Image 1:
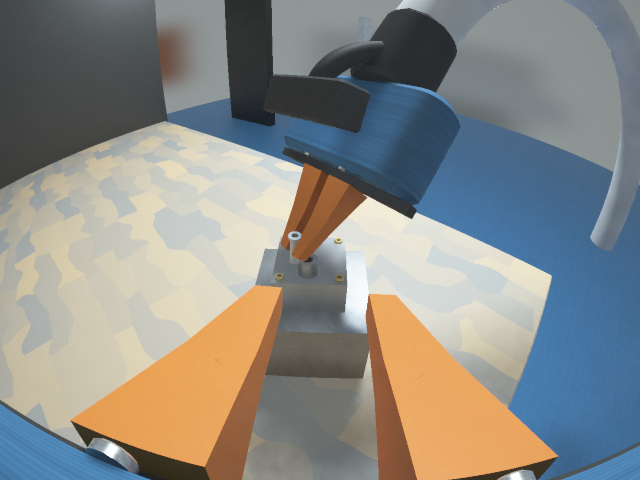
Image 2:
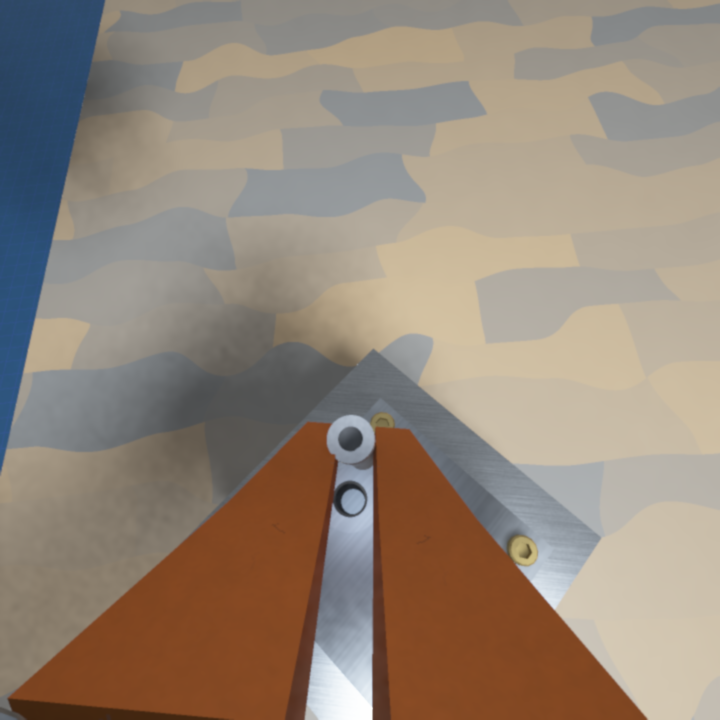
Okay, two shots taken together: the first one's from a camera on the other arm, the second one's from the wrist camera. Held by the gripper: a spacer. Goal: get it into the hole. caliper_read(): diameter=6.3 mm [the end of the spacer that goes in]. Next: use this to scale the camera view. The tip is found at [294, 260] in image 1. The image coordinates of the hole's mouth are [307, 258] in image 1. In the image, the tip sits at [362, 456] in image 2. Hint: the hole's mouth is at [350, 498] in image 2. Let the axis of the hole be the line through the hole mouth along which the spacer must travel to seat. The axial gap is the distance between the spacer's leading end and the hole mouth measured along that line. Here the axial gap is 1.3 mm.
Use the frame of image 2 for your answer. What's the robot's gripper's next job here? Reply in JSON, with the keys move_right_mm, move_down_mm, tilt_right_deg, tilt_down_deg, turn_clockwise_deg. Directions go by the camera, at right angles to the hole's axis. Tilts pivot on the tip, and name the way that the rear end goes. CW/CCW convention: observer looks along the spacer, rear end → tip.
{"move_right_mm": -2.9, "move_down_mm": 9.1, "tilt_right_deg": 5, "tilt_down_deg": 0, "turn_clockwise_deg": 0}
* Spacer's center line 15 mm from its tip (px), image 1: [294, 243]
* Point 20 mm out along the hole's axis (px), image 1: [307, 234]
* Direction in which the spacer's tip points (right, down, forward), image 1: [-0.07, 0.77, 0.64]
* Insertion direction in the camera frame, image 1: [-0.01, 0.81, 0.59]
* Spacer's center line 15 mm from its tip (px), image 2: [355, 445]
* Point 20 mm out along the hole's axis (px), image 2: [345, 494]
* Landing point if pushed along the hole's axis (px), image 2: [362, 456]
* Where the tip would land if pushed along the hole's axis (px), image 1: [294, 262]
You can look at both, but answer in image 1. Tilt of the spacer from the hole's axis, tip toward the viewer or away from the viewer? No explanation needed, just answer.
Away
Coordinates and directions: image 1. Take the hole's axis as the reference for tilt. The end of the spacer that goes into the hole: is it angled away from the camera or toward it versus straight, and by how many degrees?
Away from the camera, 4°
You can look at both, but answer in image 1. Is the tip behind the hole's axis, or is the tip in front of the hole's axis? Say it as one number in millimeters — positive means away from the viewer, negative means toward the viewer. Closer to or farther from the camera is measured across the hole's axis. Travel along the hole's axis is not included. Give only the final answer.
-3.2
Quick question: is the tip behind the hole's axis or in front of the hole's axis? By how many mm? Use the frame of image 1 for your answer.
3.2 mm in front
